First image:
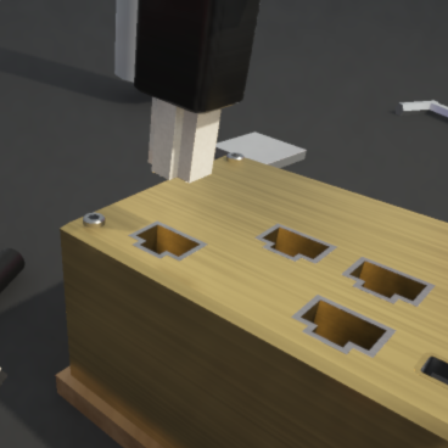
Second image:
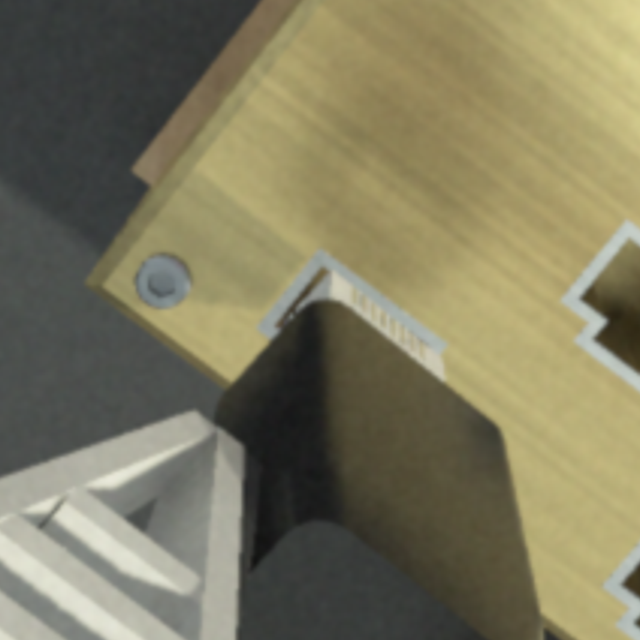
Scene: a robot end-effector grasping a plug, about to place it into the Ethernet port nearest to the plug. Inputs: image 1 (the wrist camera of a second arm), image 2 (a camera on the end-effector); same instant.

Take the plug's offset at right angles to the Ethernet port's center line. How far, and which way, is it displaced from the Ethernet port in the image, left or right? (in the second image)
0.8 mm right
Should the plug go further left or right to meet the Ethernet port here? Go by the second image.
left
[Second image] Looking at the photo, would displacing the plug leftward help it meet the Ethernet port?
Yes
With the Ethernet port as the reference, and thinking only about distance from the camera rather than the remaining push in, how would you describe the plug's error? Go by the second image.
Closer to the camera than the target
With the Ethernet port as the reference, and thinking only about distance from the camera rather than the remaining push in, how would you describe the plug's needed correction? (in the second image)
Further from the camera
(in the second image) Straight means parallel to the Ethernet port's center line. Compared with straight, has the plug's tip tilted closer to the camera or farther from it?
Closer to the camera.
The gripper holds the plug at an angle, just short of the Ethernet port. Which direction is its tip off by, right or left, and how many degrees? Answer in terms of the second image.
Left, 2 degrees
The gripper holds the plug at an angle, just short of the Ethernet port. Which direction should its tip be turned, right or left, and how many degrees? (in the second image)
Right, 2 degrees
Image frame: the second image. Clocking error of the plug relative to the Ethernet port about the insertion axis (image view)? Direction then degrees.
CW 3 deg
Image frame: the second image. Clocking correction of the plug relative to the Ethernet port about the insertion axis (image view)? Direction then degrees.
CCW 3 deg
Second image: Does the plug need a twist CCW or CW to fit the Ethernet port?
It needs a 3° twist CCW.
